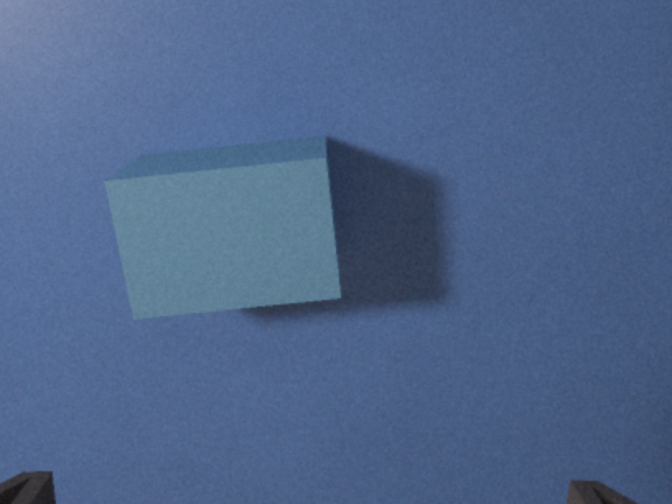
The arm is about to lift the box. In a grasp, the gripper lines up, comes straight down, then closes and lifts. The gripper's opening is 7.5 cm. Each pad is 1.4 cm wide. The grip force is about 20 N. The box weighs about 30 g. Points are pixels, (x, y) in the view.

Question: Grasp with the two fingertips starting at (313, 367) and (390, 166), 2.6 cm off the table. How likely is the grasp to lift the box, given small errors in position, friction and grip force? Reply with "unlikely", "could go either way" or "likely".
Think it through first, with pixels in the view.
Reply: Way in: clear.
The fingers overlap it by 1.7 cm from their tips.
They meet a corner or a slope.
That's too steep for friction to hold.
Answer: unlikely
